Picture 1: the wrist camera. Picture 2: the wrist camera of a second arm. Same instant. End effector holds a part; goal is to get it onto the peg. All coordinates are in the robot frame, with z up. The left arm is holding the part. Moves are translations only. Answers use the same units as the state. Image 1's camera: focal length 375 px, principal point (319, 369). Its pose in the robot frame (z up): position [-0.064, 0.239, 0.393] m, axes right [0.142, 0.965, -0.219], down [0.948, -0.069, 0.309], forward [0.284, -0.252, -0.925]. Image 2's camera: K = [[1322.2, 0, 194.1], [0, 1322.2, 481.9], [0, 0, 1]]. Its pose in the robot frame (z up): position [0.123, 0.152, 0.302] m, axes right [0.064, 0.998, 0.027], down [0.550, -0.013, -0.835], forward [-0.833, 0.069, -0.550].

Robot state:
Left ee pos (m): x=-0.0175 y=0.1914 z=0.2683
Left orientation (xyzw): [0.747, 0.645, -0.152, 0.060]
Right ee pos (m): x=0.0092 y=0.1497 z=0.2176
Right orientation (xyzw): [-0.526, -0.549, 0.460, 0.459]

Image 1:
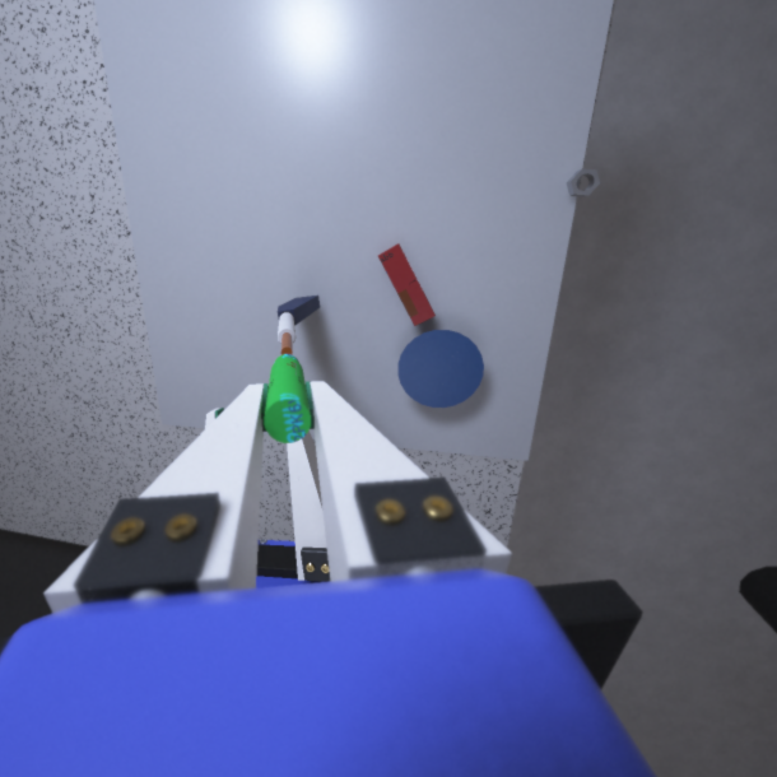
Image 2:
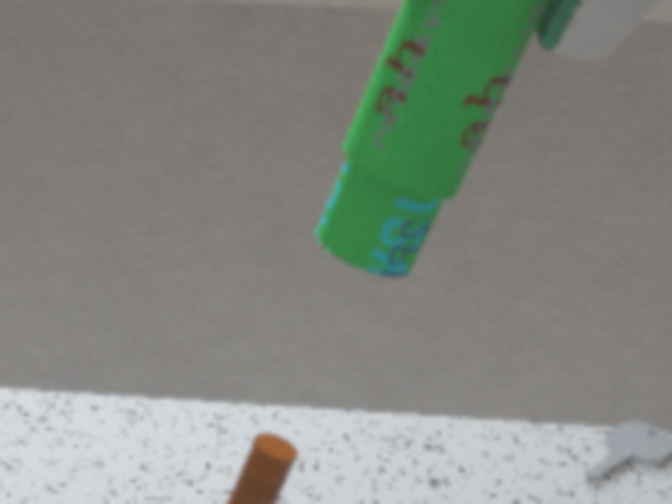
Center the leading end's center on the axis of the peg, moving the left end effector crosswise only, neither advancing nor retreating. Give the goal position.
x=-0.0176 y=0.1914 z=0.2683
